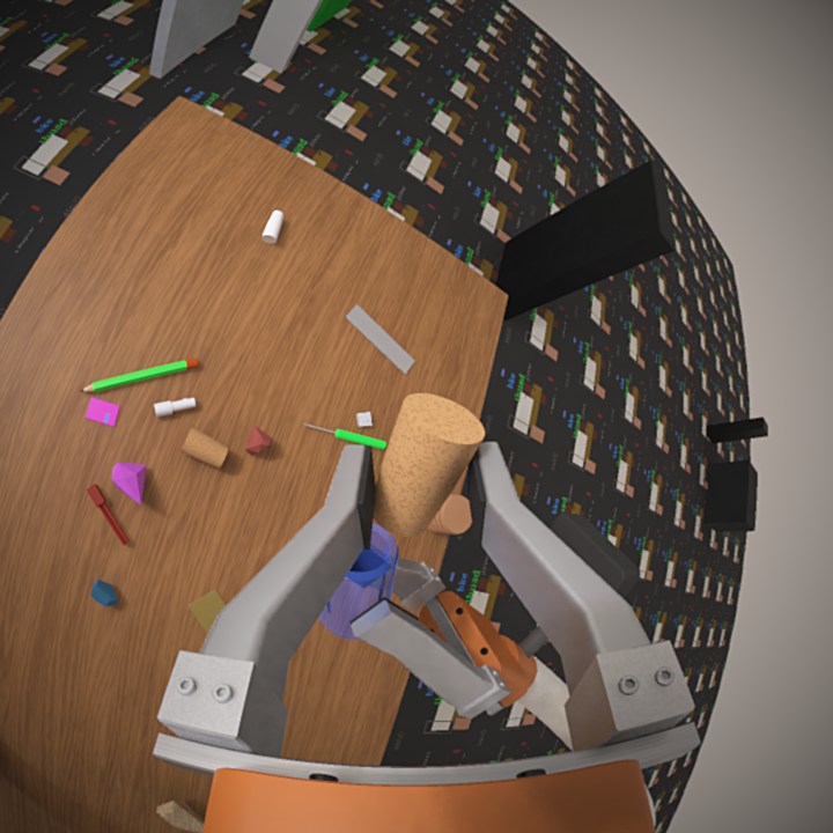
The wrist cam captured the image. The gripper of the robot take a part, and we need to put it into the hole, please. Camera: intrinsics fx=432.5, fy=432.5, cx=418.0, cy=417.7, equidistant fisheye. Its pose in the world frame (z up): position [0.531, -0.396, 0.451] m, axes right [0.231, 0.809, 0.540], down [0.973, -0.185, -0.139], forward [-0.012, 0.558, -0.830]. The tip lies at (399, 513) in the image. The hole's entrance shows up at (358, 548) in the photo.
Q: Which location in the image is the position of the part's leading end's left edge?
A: (370, 505)
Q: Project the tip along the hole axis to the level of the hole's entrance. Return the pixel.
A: (390, 565)
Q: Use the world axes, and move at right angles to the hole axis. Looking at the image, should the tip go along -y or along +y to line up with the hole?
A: -y
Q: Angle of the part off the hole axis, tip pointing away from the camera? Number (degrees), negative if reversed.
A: -1.0
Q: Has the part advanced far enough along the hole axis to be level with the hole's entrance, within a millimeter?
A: No
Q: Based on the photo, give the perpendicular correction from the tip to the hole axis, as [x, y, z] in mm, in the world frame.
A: [-8.6, -7.1, -11.1]
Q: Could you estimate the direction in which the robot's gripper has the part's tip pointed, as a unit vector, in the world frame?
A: [0.71, -0.17, -0.69]
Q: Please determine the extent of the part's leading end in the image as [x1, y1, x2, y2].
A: [369, 492, 428, 536]
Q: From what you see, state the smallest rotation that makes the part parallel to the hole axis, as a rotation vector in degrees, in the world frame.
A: [6, -6, 8]
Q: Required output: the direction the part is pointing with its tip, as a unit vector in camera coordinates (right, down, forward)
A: [-0.35, 0.82, 0.46]
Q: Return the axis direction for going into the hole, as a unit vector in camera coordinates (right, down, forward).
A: [-0.15, 0.85, 0.50]
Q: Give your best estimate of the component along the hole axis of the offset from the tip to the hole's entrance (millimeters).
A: 29.4 mm
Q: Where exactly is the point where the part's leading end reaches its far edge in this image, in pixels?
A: (401, 494)
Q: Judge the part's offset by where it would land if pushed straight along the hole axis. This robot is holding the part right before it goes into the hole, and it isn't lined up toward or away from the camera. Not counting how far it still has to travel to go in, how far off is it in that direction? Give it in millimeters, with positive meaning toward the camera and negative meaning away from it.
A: +7.1 mm
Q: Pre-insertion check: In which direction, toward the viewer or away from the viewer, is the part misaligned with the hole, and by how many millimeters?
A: Toward the viewer, 7.1 mm
